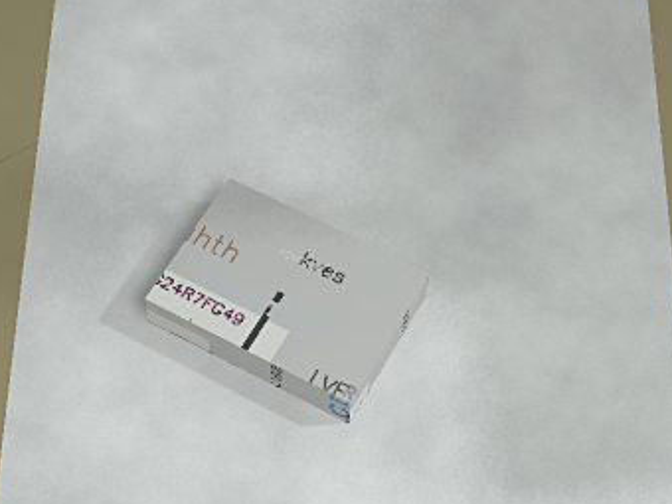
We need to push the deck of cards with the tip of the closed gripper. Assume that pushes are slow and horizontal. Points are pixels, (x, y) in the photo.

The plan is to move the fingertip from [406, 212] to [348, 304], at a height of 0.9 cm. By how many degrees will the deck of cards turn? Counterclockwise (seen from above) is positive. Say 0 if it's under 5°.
-26
